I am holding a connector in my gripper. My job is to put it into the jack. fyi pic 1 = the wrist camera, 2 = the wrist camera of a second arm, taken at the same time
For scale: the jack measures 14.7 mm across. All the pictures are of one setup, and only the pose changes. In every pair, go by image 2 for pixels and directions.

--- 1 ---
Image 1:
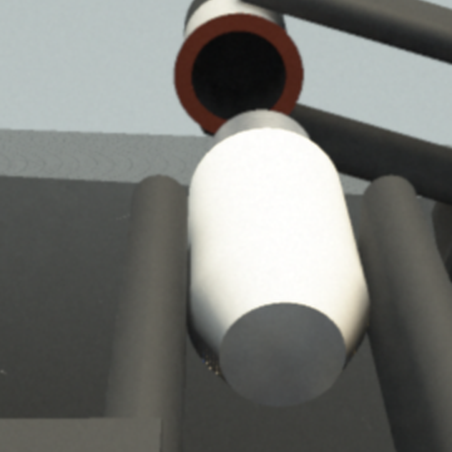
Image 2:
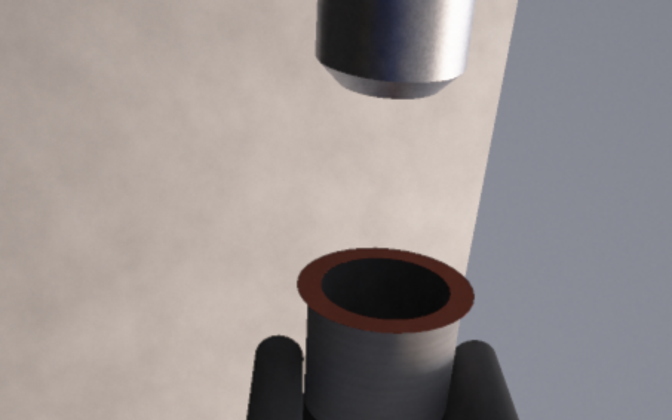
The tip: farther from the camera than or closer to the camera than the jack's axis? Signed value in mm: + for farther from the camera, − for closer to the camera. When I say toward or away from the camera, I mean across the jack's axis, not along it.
-3.0
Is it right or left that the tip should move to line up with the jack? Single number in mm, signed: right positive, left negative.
1.6
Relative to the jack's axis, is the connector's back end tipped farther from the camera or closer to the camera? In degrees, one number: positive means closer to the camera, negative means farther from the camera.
0.0
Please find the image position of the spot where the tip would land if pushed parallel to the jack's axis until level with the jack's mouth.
(370, 298)
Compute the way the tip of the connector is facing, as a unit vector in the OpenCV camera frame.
[-0.07, 0.79, 0.61]

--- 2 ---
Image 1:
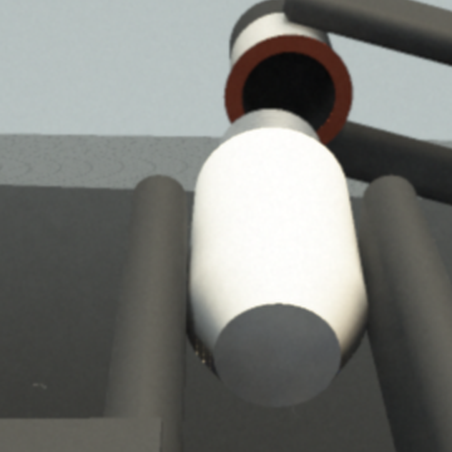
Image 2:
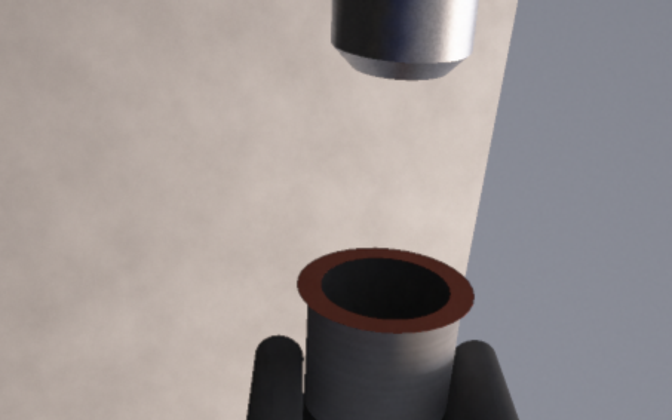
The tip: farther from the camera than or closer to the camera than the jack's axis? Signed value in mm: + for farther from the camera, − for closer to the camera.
4.2
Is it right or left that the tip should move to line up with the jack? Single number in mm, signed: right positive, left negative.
0.7
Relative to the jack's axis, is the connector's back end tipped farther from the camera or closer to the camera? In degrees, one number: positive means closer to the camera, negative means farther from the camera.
-1.9
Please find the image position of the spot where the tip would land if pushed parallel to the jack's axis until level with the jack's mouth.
(381, 269)
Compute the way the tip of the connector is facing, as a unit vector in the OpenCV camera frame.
[-0.06, 0.81, 0.58]

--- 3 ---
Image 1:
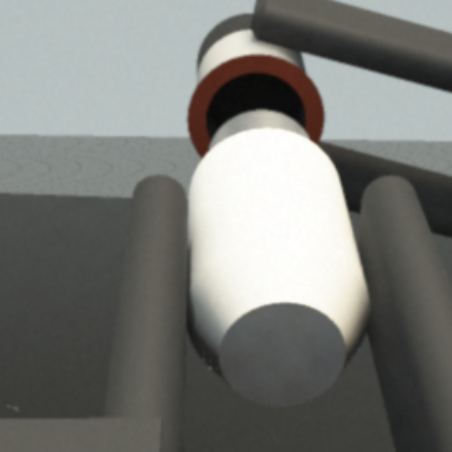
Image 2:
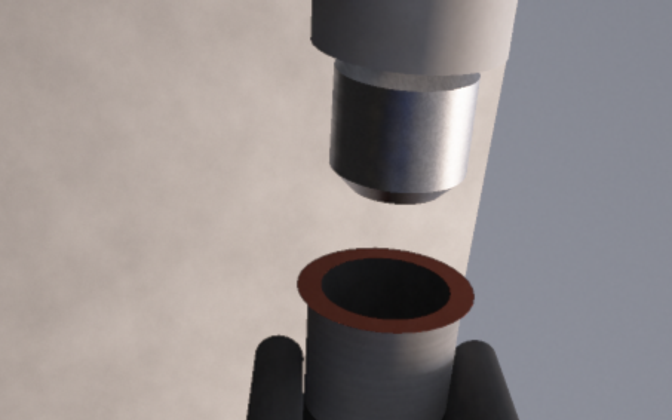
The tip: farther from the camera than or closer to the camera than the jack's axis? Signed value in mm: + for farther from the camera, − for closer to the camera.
0.0
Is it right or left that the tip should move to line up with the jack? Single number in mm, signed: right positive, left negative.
0.0
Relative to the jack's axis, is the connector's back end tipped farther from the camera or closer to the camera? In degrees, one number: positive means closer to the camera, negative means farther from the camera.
0.0
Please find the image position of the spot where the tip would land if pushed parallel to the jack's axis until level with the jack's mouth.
(386, 287)
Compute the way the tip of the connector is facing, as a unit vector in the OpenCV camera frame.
[-0.07, 0.79, 0.61]
